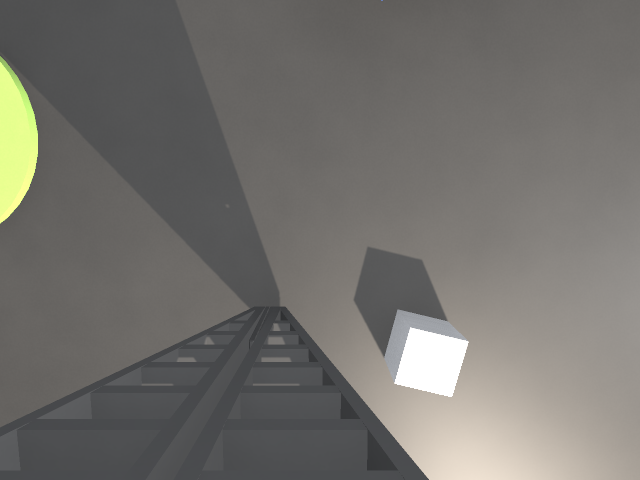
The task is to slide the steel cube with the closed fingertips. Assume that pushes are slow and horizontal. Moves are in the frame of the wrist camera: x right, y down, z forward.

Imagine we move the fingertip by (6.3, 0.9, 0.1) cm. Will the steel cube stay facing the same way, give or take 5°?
No

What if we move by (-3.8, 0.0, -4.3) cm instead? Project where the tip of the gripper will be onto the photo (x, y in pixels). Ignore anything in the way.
(126, 342)

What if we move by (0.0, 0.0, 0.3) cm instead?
(271, 312)

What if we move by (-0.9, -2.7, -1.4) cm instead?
(240, 251)
